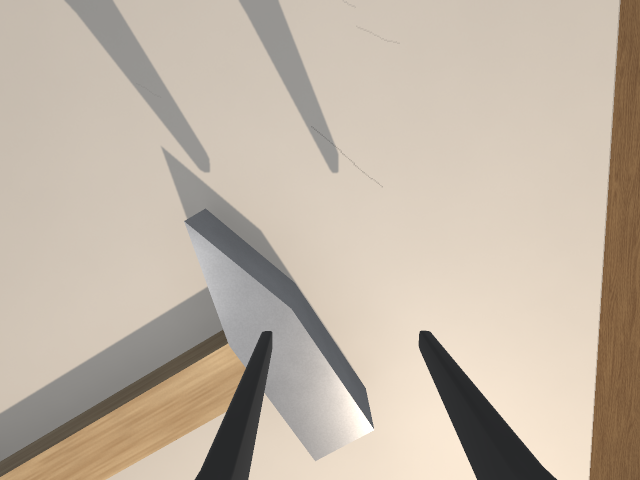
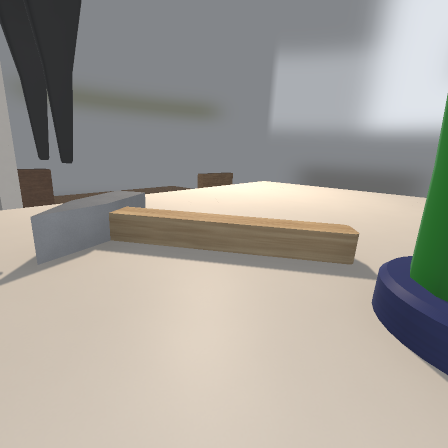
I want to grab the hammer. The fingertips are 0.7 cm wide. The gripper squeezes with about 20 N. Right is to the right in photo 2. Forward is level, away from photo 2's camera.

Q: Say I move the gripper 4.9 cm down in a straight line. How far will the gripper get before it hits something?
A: About 3.0 cm
